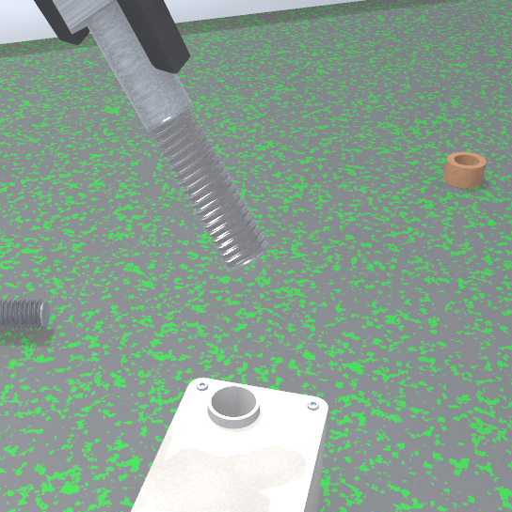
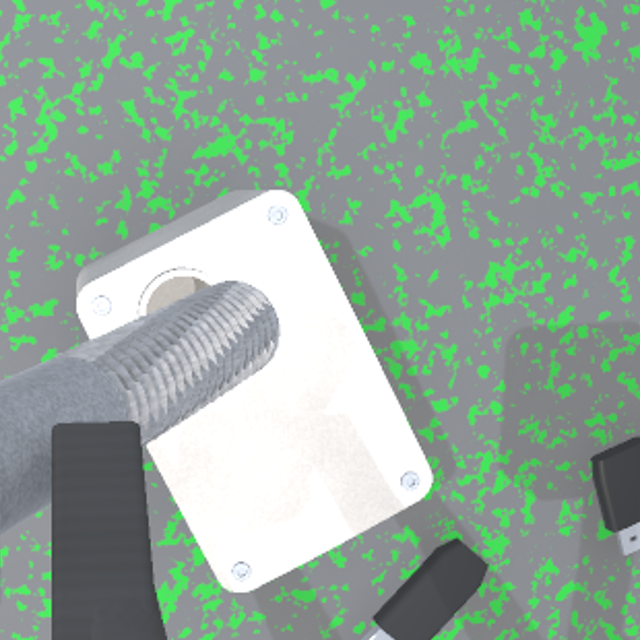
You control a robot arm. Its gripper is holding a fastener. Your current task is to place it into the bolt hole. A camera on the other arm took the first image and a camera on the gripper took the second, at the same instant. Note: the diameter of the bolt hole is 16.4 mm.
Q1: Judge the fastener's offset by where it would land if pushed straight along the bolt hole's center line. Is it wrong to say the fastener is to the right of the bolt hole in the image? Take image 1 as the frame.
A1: No
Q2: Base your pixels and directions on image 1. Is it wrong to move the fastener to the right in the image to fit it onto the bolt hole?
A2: Yes
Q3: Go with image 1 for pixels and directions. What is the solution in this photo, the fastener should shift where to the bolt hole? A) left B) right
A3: A
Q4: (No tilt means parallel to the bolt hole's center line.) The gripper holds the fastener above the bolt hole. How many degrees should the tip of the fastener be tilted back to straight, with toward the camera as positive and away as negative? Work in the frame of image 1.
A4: -16.4°
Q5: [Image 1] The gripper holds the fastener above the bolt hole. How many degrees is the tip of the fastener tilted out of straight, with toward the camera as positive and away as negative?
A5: +16.4°
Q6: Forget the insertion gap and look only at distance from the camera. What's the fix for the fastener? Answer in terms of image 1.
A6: Move it toward the camera.
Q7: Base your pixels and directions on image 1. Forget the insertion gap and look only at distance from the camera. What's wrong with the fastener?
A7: Too far from the camera.
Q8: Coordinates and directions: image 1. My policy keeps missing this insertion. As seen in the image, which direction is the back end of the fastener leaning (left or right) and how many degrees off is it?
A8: Left, 28.4 degrees
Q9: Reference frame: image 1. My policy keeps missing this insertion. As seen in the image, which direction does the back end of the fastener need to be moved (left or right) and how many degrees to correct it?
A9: Right, 28.4 degrees
